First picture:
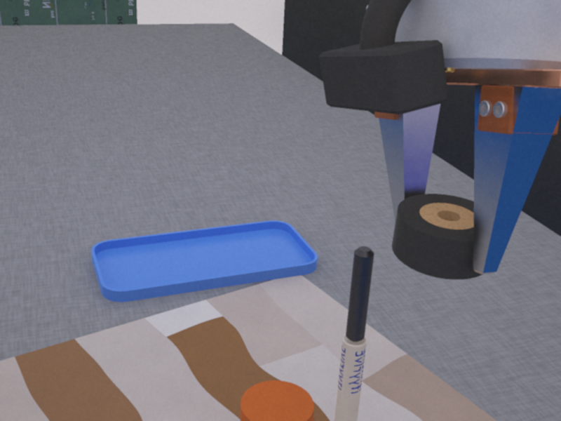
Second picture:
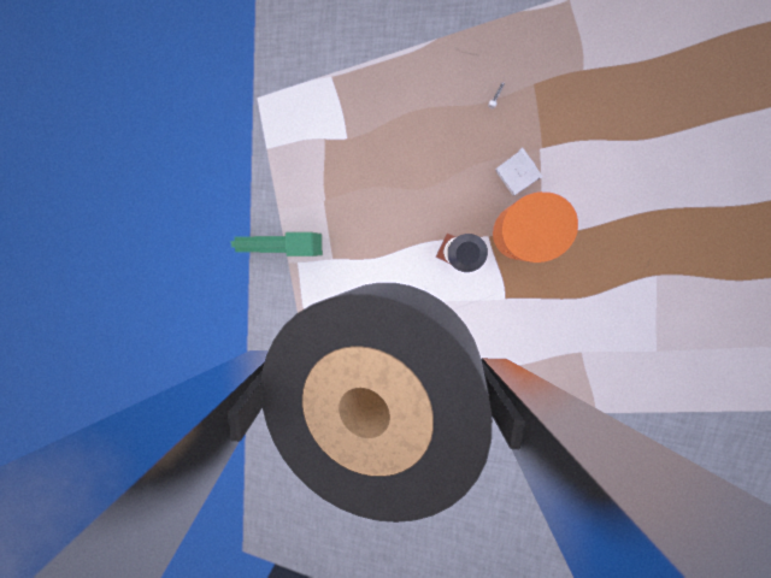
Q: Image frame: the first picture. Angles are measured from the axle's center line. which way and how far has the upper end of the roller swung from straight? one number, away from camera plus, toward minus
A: -2°
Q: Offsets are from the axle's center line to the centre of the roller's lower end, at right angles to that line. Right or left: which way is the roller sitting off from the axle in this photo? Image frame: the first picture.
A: right
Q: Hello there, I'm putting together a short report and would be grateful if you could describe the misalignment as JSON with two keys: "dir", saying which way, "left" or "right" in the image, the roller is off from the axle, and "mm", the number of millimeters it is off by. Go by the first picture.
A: {"dir": "right", "mm": 33.6}
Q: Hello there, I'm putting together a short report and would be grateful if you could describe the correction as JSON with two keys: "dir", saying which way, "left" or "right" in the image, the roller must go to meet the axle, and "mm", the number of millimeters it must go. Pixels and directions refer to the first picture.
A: {"dir": "left", "mm": 33.6}
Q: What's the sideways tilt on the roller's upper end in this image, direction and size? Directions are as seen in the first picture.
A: Right, 2°
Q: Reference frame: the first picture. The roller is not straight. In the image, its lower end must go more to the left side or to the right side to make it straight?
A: right
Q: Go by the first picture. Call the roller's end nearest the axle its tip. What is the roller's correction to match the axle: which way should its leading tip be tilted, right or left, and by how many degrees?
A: Right, 2 degrees
